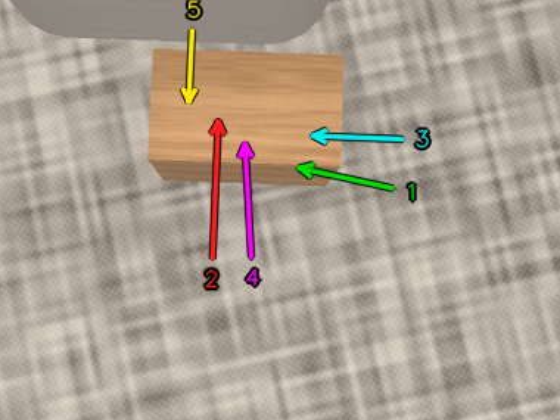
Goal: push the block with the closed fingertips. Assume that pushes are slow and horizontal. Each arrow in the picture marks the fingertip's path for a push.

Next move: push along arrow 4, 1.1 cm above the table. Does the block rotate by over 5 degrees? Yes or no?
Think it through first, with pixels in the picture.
The push goes from [251, 257] to [245, 144].
In the picture, it goes mostly up.
The center of mass is at [246, 122]. Projected to the push's height, it's at [246, 129].
The push's line passes through the center of mass.
Pushing up, through the center of mass, slides it with almost no turn.
Answer: No
